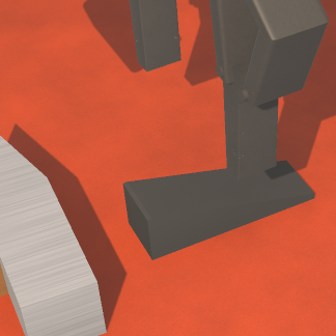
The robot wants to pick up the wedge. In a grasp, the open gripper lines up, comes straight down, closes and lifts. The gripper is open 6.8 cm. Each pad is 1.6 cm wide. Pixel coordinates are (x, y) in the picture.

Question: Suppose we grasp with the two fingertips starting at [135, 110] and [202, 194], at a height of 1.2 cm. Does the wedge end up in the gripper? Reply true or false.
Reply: false
